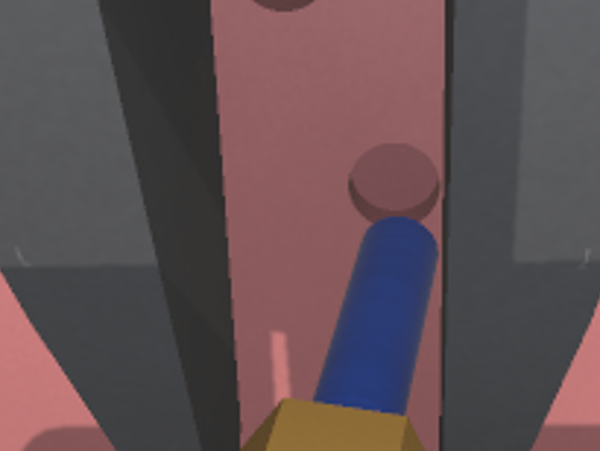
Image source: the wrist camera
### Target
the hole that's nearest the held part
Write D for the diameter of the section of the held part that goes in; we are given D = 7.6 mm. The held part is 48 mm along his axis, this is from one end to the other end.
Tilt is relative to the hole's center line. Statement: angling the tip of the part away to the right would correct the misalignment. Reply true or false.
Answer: false

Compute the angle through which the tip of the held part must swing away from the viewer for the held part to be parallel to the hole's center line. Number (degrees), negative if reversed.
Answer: +2.3
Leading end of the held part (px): (399, 252)
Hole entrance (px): (394, 186)
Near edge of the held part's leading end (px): (400, 216)
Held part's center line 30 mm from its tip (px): (352, 432)
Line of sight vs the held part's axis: 29.1°
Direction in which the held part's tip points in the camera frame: [0.13, -0.61, 0.78]
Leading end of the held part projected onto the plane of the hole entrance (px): (401, 186)
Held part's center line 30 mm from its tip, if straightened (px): (392, 423)
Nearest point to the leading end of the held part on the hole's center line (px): (391, 252)
